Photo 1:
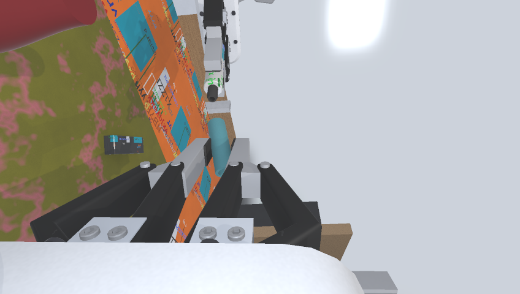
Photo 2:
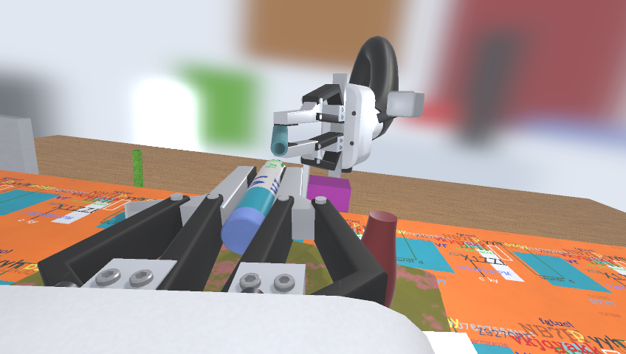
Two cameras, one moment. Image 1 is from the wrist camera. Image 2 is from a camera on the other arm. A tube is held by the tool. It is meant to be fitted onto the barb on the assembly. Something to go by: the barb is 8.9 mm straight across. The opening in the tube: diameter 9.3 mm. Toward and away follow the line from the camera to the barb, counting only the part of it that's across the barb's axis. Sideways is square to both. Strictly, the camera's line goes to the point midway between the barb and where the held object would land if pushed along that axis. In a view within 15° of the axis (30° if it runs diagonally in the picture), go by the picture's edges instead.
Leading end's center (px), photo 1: [216, 123]
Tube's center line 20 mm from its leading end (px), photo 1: [220, 144]
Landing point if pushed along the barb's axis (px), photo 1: [217, 101]
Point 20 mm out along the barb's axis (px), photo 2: [281, 156]
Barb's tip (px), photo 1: [212, 98]

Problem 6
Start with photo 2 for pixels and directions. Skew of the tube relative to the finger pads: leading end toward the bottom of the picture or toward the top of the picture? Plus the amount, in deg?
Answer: Down, 15 degrees

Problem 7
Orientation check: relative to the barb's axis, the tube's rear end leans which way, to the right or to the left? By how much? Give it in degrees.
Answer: Left, 10 degrees
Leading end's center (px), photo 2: [279, 148]

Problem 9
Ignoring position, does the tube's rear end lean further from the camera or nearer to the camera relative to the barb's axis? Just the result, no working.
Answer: Nearer

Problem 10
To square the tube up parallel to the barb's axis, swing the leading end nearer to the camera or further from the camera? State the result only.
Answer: Nearer
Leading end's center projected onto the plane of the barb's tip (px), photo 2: [273, 158]
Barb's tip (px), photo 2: [277, 164]
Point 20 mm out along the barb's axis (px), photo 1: [210, 114]
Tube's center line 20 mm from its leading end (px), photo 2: [279, 138]
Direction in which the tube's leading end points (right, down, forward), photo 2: [0.08, 0.49, -0.87]
